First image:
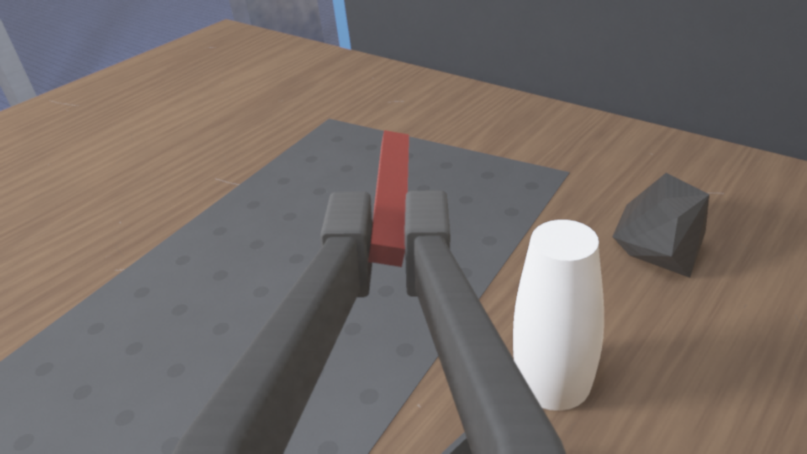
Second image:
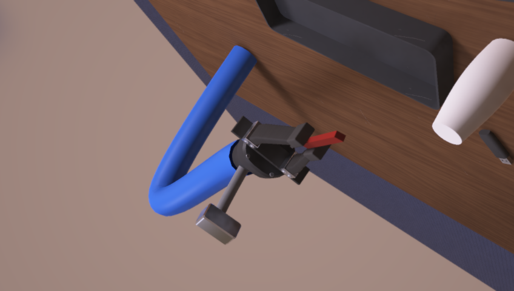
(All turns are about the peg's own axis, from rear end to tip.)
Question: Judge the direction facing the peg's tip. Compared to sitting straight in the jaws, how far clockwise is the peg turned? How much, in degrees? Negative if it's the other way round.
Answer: -12

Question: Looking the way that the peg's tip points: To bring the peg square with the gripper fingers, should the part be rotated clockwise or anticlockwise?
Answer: Anticlockwise

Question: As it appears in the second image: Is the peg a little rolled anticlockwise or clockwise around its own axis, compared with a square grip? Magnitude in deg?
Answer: 12° anticlockwise

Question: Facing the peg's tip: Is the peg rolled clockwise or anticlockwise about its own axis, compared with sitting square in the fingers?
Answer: Anticlockwise
